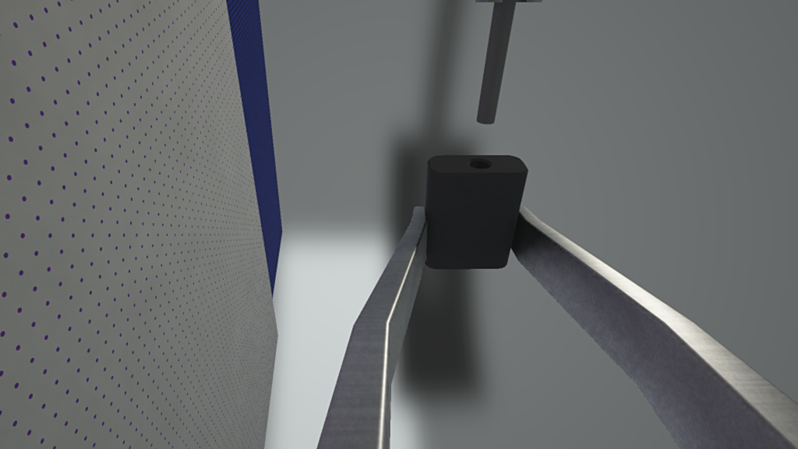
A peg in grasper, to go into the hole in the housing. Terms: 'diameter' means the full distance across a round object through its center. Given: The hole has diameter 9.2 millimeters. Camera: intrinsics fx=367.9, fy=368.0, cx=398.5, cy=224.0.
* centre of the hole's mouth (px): [479, 163]
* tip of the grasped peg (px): [485, 121]
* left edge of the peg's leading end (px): [476, 120]
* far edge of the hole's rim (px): [480, 159]
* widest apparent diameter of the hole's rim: 21 px
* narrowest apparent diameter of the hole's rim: 9 px
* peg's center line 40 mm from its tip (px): [502, 15]
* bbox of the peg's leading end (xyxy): [476, 118, 494, 124]
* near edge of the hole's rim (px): [479, 167]
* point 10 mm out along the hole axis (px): [482, 142]
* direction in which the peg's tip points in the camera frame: [-0.03, 0.81, 0.58]
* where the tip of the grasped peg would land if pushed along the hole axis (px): [480, 157]
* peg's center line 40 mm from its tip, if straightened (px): [500, 15]
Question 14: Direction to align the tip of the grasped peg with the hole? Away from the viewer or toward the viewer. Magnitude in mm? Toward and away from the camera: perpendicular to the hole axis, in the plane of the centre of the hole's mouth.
toward, 6.1 mm
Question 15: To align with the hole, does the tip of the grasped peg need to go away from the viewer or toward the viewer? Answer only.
toward
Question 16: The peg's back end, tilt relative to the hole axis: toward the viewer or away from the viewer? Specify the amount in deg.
toward, 0.3°
